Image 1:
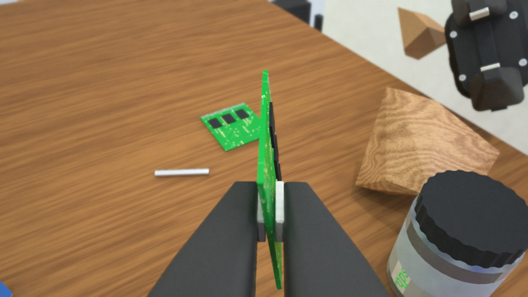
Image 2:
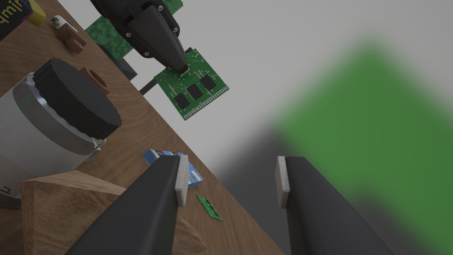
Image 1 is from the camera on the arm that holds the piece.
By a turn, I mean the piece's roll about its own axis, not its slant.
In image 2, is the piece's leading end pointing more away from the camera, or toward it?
Toward
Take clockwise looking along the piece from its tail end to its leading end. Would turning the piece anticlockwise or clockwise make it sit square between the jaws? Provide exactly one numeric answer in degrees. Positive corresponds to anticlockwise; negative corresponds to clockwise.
-7
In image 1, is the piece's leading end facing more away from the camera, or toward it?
Away
